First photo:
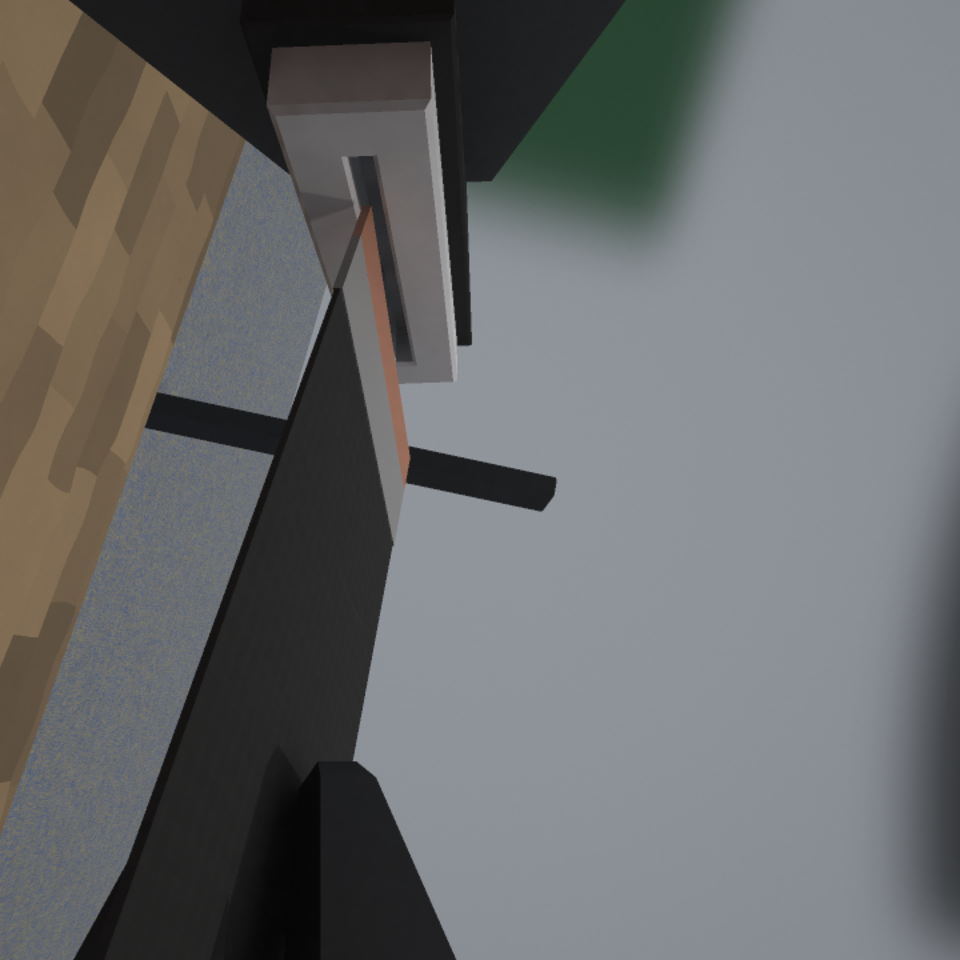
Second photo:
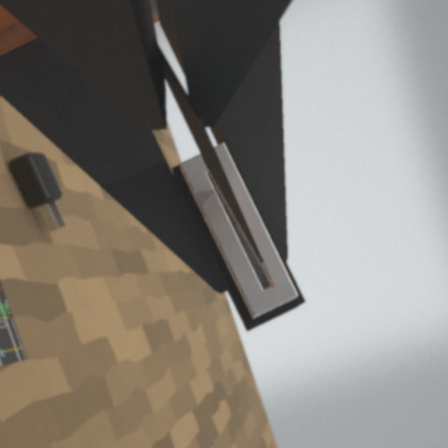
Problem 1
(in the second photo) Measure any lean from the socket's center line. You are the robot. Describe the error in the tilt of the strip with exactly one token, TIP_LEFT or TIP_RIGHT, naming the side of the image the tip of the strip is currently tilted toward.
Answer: TIP_RIGHT
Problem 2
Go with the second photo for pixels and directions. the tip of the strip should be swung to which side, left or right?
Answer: left
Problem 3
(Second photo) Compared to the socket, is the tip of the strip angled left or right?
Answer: Right.
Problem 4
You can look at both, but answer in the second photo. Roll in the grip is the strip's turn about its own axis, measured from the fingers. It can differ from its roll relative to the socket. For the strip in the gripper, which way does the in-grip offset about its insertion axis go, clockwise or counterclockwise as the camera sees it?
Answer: counterclockwise
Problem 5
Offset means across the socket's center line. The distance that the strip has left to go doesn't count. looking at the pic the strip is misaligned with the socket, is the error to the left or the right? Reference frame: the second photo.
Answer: to the right
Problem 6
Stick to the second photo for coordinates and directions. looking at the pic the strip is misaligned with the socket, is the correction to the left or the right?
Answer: to the left
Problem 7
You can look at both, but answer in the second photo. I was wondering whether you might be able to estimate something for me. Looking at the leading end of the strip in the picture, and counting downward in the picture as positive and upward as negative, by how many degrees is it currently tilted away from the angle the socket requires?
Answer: +17°
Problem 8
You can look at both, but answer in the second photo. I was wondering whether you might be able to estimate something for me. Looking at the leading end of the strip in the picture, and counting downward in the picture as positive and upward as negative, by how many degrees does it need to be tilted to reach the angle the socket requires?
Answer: -17°
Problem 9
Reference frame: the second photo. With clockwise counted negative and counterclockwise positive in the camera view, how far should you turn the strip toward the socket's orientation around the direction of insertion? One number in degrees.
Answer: -2°
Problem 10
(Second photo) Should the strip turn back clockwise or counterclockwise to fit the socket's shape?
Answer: clockwise
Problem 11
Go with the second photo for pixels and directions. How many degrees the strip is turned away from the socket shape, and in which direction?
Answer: 2° counterclockwise
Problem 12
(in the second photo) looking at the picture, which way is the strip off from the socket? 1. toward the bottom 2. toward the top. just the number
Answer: 1
